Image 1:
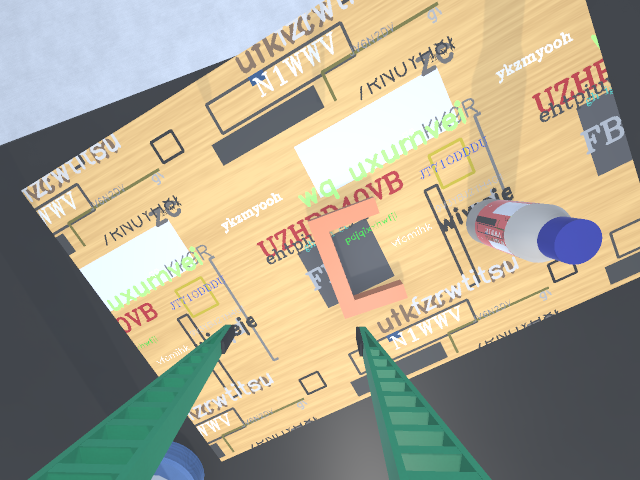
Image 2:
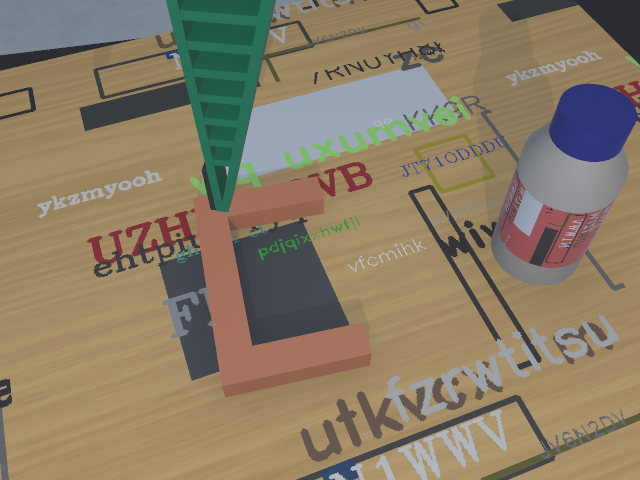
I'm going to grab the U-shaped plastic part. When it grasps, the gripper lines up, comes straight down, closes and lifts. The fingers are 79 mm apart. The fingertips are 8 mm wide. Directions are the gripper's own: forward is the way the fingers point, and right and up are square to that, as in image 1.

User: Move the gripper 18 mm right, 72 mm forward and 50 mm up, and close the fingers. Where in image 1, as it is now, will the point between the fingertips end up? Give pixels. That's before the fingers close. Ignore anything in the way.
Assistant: (323, 235)

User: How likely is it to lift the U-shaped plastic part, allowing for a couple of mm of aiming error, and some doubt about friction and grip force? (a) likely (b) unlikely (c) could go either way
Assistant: b
